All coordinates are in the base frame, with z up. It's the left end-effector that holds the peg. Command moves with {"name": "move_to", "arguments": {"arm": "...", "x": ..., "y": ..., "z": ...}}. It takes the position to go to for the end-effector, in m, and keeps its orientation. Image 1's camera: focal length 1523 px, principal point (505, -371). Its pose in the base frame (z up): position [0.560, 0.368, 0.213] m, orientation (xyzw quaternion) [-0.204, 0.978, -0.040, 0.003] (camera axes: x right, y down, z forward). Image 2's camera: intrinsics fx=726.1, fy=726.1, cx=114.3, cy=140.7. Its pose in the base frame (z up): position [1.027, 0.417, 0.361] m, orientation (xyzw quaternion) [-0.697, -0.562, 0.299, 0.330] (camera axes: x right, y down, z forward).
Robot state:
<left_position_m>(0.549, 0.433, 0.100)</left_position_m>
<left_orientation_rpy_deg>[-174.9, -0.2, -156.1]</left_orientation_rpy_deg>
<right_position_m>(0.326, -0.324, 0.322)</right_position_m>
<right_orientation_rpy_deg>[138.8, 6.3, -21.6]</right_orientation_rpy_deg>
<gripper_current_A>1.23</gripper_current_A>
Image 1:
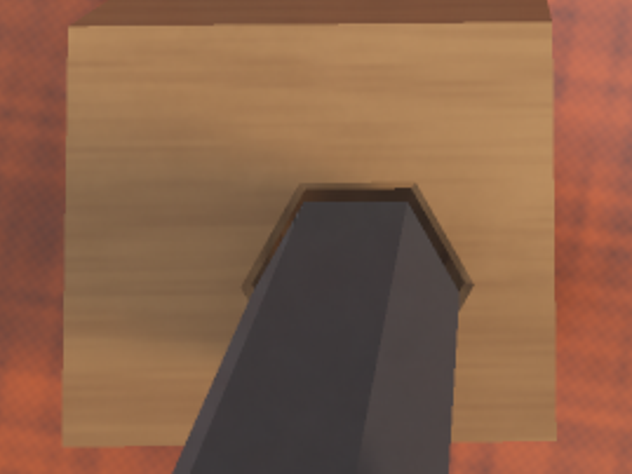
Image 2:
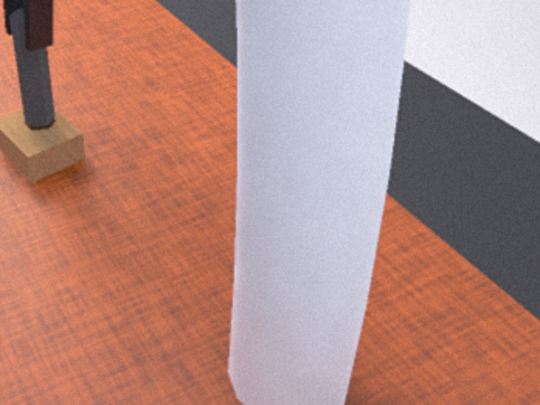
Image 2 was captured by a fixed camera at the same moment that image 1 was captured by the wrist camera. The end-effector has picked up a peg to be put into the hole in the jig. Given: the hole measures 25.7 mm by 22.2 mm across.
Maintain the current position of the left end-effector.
{"name": "move_to", "arguments": {"arm": "left", "x": 0.549, "y": 0.433, "z": 0.100}}
